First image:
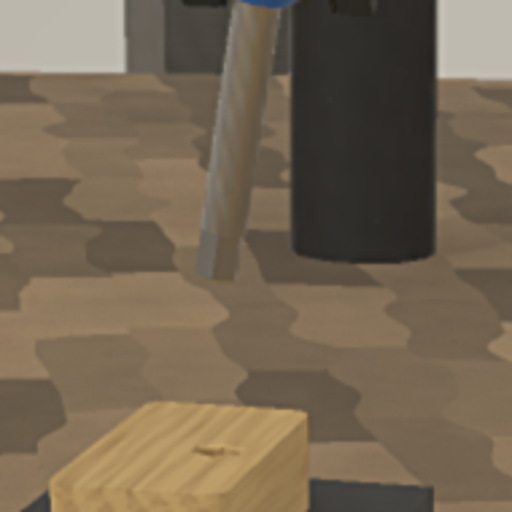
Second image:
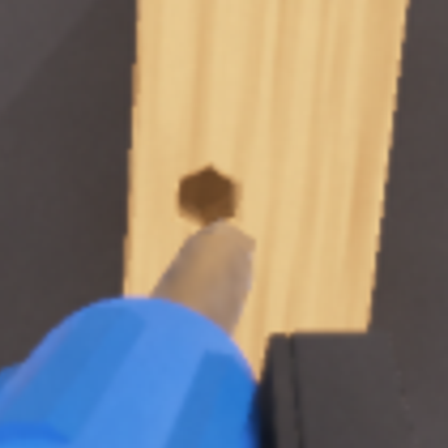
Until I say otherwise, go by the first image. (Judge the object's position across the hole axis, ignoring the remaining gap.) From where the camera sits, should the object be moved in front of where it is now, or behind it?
behind
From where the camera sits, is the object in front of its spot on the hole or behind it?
in front
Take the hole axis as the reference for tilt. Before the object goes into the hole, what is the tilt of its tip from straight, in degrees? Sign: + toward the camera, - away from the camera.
-10°
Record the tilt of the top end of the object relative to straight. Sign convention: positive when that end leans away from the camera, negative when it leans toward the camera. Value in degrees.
-10°
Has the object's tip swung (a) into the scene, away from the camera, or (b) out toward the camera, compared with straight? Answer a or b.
a
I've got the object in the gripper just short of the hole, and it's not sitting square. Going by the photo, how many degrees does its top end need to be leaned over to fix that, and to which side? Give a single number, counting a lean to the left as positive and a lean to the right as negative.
9°
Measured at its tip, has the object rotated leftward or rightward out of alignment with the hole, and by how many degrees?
Leftward, 9°
